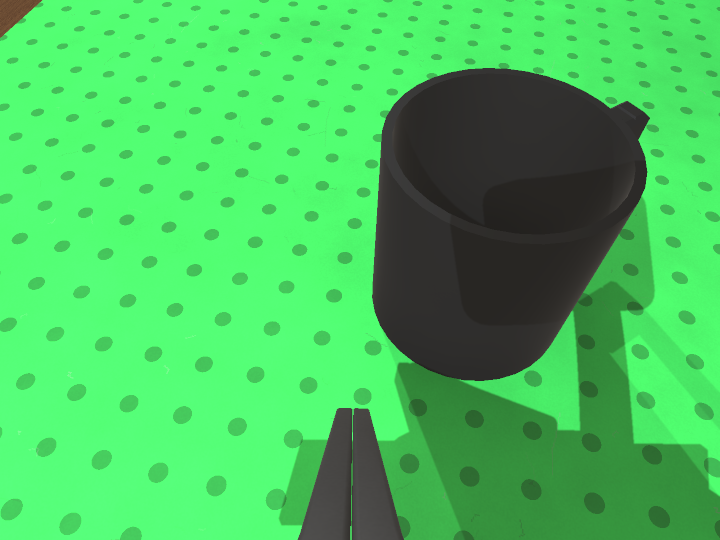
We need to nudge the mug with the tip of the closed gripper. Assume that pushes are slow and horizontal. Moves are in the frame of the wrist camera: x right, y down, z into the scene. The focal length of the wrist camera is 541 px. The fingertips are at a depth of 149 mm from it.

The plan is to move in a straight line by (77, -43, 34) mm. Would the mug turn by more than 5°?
Yes
